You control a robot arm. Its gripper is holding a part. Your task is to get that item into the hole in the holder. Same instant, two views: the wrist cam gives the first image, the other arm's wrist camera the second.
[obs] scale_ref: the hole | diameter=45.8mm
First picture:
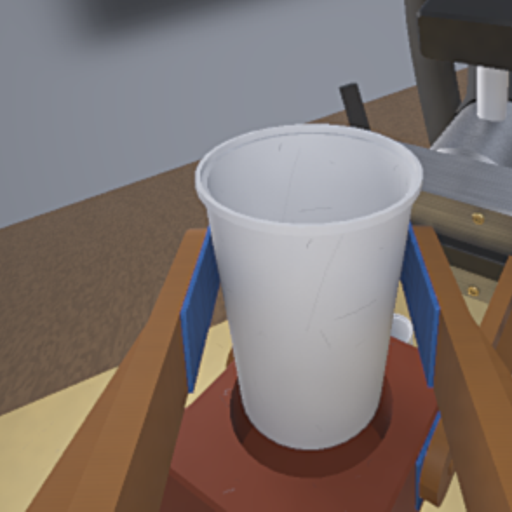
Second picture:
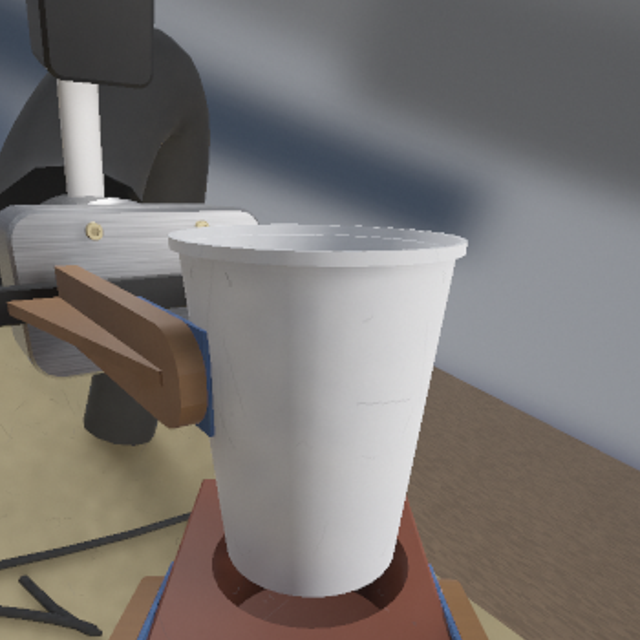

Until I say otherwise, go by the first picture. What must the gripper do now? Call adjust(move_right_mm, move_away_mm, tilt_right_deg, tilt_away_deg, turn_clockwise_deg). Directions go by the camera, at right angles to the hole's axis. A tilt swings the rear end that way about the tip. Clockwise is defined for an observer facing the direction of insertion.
adjust(0.0, 0.0, 0, 0, 0)
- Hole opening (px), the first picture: (311, 396)
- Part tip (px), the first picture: (311, 383)
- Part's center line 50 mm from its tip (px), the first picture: (310, 227)
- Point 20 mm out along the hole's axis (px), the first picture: (311, 339)
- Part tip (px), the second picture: (310, 539)
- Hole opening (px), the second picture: (310, 555)
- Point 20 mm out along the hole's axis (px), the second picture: (312, 481)
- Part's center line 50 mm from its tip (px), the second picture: (315, 327)
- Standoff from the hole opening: 4.6 mm
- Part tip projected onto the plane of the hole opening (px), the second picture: (310, 555)
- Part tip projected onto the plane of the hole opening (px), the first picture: (311, 396)
